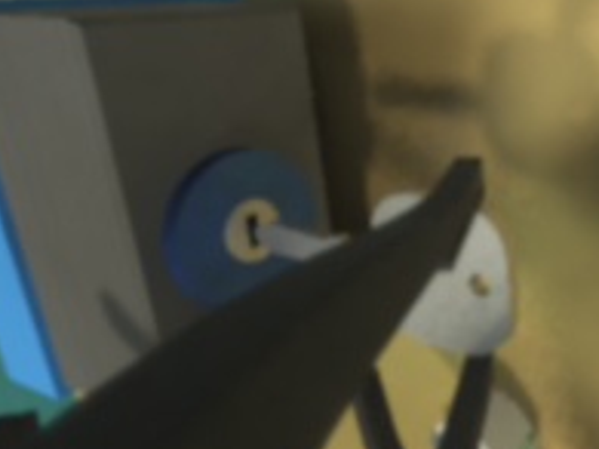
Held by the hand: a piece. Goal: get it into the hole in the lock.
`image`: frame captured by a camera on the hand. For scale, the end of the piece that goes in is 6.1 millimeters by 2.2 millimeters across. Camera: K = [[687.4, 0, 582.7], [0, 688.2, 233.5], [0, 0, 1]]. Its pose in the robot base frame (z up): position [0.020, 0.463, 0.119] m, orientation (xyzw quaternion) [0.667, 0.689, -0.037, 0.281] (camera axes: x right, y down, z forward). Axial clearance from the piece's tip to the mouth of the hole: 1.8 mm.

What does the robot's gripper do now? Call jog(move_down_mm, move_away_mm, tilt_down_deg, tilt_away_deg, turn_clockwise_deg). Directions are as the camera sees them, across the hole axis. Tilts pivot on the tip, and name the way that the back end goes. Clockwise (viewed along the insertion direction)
jog(0.0, 0.0, 0, 0, 0)
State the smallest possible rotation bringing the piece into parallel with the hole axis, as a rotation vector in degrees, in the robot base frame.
[0, 0, 0]
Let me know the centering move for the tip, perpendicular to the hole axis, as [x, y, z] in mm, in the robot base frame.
[0.0, 0.0, 0.0]
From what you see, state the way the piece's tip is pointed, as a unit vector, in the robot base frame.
[-0.05, -1.00, 0.00]
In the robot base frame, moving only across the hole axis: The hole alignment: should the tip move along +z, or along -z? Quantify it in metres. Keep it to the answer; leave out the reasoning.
0.0000 m
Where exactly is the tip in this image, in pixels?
x=260, y=232
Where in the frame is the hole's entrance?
x=253, y=230
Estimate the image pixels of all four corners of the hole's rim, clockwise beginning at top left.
x=244, y=216, x=256, y=212, x=262, y=244, x=250, y=249
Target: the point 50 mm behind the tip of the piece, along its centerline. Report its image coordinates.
x=479, y=280
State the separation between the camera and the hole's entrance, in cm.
14.7 cm
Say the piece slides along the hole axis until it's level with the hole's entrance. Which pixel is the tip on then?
x=253, y=230
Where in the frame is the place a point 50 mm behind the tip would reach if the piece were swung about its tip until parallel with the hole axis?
x=479, y=280
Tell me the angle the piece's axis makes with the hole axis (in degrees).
0.0°
